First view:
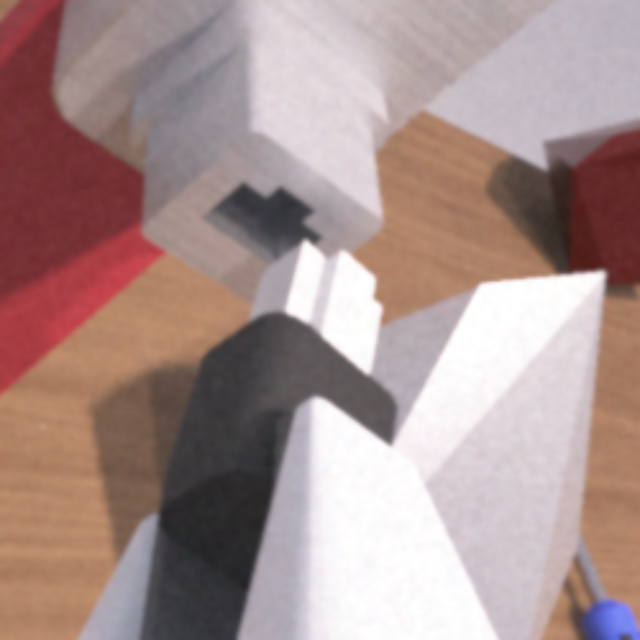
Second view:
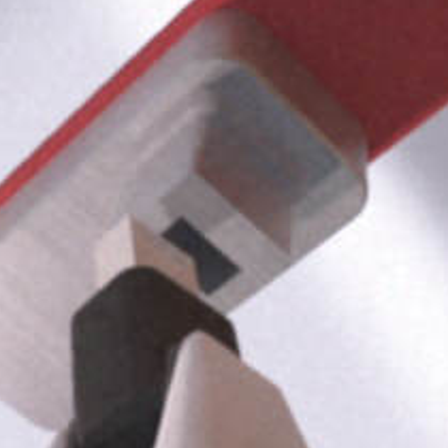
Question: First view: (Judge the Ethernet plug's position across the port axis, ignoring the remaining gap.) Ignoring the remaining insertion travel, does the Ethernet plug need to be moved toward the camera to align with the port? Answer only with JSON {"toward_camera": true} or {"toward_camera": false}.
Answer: {"toward_camera": true}

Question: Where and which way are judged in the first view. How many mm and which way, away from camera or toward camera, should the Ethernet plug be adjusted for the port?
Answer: 4.3 mm toward the camera.

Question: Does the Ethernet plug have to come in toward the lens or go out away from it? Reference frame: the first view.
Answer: in

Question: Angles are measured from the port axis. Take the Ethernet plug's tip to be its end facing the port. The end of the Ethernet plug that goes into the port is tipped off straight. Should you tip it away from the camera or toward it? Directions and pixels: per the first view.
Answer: toward

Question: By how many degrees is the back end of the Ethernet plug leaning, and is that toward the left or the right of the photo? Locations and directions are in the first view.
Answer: 12°, toward the left.

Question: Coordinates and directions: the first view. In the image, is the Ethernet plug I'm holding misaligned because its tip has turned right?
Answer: Yes

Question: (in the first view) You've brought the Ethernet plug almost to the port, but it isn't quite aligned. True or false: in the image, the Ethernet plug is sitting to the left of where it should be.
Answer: False

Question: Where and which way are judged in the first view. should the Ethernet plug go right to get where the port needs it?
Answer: no

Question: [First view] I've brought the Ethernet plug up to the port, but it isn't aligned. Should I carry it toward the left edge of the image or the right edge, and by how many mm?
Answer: The left edge, 6.1 mm
